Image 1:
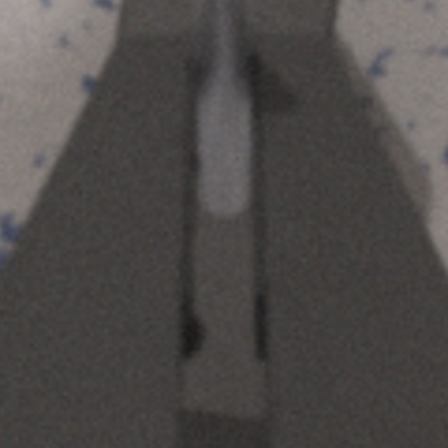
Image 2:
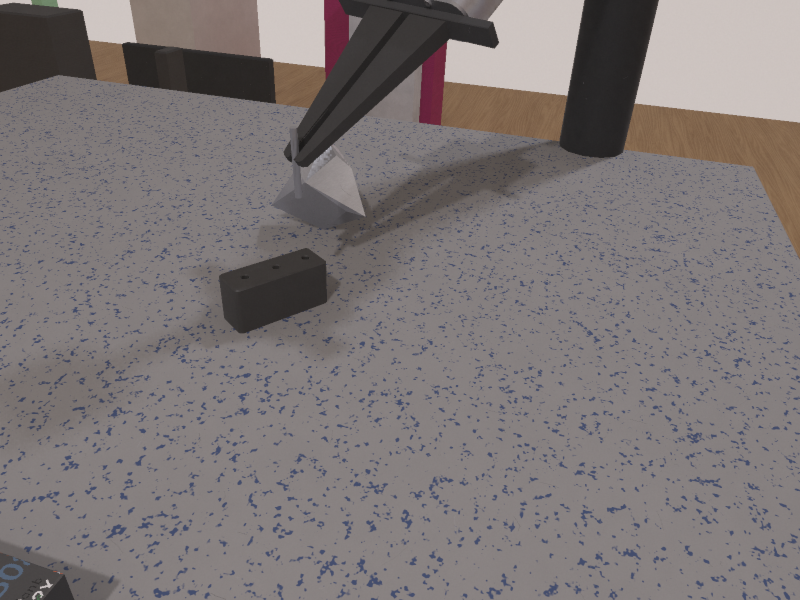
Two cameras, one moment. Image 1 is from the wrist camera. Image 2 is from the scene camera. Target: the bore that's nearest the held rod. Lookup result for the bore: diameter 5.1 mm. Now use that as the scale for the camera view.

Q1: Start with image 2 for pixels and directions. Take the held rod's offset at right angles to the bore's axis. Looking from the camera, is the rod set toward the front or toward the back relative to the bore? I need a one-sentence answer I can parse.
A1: It is set toward the back.
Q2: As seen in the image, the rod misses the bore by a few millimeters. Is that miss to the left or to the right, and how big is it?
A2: To the left, 2.6 mm
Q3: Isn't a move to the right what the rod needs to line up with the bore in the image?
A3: Yes
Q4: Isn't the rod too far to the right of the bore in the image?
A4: No
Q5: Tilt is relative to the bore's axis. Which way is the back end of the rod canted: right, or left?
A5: It's canted left.
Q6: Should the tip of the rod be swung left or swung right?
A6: It should be swung left.
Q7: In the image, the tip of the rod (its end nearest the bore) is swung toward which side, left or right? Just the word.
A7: right
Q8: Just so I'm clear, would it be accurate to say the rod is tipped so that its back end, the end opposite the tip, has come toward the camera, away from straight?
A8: Yes
